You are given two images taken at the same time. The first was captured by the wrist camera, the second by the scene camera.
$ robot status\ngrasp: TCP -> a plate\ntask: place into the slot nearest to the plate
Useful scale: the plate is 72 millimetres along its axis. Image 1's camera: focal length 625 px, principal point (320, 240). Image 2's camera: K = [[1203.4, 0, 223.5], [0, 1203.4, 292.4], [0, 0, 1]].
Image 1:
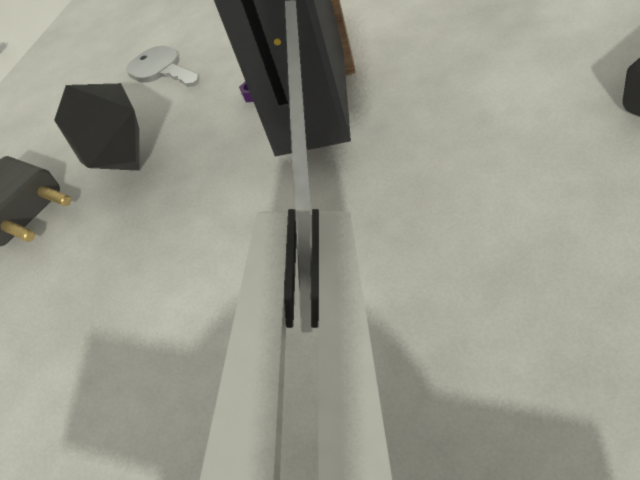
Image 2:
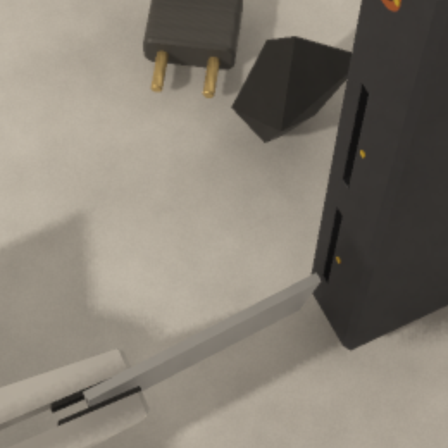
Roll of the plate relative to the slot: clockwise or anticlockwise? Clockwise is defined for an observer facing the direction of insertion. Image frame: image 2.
clockwise
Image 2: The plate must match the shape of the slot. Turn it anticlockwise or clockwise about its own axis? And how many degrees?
anticlockwise, 14°
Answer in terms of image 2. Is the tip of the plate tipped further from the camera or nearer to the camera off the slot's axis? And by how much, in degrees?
nearer, 2°
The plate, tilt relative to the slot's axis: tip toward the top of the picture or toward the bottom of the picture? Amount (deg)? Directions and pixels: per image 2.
up, 3°
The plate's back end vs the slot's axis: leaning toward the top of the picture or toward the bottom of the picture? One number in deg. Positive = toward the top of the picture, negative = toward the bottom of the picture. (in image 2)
-3
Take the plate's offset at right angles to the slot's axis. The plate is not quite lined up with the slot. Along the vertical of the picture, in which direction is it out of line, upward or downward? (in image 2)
Downward
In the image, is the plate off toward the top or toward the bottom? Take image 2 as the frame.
Bottom
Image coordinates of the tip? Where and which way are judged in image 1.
(293, 72)
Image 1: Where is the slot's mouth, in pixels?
(262, 44)
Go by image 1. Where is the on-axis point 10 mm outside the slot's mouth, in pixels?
(261, 63)
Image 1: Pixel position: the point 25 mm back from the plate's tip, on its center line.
(296, 131)
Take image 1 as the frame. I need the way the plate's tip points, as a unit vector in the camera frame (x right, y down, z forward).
[-0.06, -0.78, 0.63]
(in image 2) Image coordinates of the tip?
(307, 292)
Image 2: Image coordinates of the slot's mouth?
(331, 247)
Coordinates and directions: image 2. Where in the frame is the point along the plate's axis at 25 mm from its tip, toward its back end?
(233, 330)
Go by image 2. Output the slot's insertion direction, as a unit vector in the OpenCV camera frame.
[0.89, -0.40, 0.20]
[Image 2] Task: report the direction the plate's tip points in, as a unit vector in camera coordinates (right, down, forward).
[0.88, -0.45, 0.16]
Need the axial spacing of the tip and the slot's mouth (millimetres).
12 mm
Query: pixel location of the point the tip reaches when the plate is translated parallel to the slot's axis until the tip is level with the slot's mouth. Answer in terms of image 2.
(344, 275)
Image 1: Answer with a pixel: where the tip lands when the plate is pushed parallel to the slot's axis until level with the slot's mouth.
(293, 48)
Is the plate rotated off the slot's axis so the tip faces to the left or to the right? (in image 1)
left
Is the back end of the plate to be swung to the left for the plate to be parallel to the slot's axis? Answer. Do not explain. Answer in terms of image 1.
yes
